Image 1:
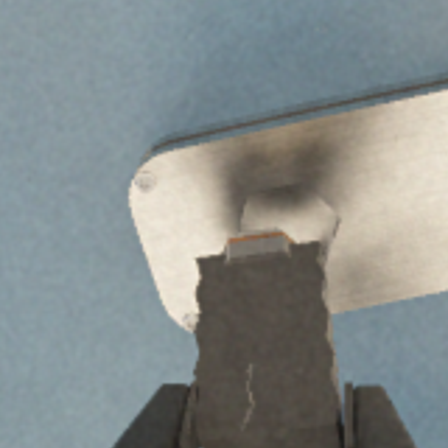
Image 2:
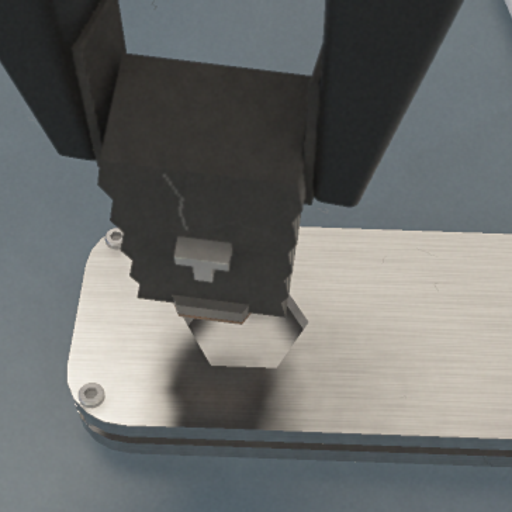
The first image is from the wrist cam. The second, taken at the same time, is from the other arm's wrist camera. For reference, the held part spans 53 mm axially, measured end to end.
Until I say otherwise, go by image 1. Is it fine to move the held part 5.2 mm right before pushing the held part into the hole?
No. Swing the held part's tail end 5 degrees left and 15 degrees closer to the camera, pivoting on its leading end. Roll it 6 degrees counterclockwise, as seen from its tail end. Then make that move, and slide it straight in.
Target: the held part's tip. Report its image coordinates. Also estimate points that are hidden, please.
[262, 253]
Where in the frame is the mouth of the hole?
[287, 229]
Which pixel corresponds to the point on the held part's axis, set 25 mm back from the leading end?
[267, 340]
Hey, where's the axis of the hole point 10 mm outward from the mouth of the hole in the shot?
[286, 250]
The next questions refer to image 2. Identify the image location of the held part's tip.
[219, 279]
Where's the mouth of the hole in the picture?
[245, 319]
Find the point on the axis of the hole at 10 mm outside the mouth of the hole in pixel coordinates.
[246, 289]
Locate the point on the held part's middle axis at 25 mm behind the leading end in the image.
[214, 219]
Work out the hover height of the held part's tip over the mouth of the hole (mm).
11.3
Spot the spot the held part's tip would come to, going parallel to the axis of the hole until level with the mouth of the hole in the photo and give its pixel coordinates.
[220, 314]
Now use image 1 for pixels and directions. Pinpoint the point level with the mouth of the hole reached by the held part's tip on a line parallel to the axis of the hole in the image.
[264, 230]
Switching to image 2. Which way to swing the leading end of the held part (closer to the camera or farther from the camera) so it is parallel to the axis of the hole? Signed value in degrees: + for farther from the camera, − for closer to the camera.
-16
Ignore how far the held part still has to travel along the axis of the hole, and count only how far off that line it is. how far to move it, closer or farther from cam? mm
closer, 1.4 mm
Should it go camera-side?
Yes.
